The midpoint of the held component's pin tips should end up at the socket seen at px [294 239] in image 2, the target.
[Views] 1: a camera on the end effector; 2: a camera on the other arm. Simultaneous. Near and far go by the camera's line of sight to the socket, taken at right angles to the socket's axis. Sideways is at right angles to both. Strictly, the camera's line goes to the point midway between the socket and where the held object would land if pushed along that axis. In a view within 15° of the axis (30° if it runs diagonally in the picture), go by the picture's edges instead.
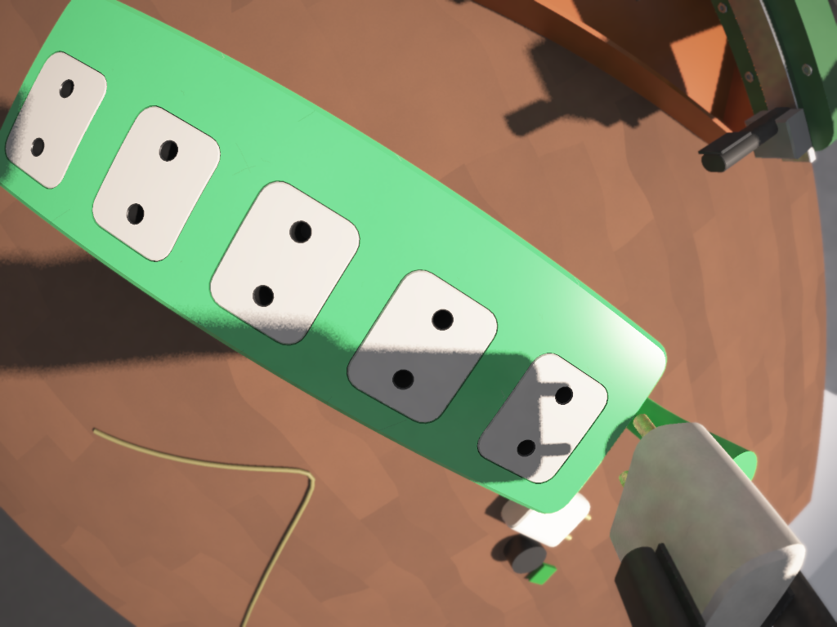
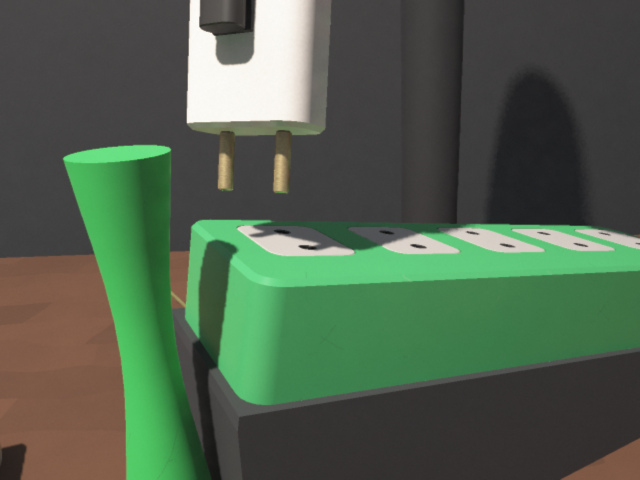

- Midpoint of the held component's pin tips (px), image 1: (632, 448)
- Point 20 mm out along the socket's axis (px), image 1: (571, 453)
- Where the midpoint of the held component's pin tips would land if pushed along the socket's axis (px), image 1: (607, 425)
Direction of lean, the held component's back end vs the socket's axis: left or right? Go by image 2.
Left
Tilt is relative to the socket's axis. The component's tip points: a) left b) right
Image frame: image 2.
b
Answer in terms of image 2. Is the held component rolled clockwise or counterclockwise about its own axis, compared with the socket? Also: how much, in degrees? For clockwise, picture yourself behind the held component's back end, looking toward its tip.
Counterclockwise, 33 degrees
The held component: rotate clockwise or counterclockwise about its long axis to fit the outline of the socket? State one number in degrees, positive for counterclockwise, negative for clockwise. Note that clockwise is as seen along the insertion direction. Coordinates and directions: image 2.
-33
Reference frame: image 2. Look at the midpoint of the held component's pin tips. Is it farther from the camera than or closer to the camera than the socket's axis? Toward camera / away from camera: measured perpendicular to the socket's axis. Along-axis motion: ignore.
Closer
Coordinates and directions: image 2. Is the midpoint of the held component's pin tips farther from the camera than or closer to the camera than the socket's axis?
Closer
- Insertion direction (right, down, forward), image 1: [-0.10, -0.20, 0.98]
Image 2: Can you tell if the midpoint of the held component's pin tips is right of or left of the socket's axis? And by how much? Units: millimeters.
Left, 13.9 mm
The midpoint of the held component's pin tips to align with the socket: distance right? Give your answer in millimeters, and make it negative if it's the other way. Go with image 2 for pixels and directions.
13.9
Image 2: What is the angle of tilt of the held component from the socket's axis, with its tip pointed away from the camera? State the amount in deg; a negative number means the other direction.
-9
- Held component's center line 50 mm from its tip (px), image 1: (714, 583)
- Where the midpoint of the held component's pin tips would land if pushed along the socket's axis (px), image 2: (247, 247)
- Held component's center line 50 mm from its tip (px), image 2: (259, 8)
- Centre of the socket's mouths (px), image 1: (545, 422)
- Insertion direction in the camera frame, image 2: [-0.12, 0.97, 0.23]
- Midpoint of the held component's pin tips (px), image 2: (252, 191)
